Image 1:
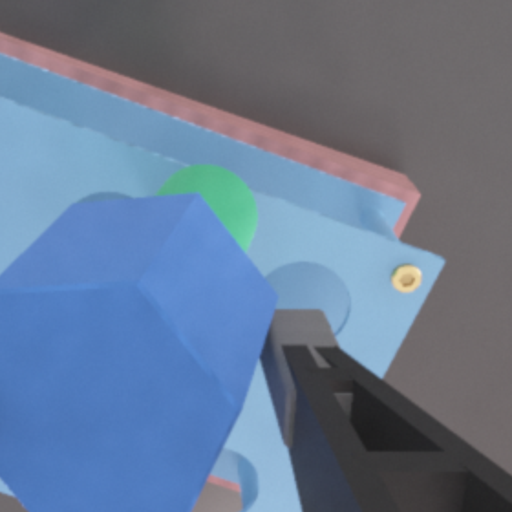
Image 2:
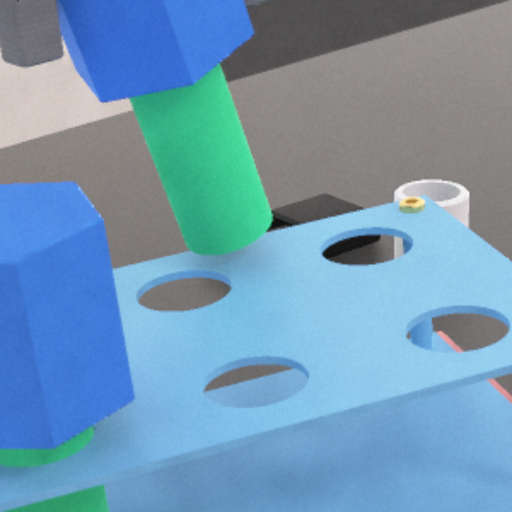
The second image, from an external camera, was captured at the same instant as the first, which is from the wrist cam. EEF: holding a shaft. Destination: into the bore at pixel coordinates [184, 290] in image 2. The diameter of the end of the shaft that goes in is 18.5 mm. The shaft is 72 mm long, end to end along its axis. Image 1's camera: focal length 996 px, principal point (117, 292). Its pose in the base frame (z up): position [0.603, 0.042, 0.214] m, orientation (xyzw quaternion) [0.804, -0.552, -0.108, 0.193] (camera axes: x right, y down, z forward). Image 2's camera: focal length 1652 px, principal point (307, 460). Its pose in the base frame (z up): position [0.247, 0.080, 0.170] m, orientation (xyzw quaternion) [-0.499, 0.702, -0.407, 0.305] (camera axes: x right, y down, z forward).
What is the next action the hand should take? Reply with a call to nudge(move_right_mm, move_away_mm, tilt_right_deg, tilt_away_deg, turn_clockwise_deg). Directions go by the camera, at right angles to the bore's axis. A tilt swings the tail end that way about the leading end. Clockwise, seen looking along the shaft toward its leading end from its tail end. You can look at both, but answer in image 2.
nudge(-10.6, -15.6, 11, 7, 0)
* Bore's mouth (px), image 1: (108, 240)
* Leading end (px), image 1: (205, 214)
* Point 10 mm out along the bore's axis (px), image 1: (106, 260)
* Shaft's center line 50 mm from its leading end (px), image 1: (134, 332)
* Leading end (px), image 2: (228, 228)
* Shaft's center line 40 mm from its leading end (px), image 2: (163, 52)
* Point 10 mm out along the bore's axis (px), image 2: (176, 243)
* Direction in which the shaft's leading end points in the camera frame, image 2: [0.28, 0.74, 0.61]
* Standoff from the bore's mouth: 5 mm
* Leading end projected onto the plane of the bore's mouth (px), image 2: (232, 252)
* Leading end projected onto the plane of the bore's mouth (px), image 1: (204, 205)
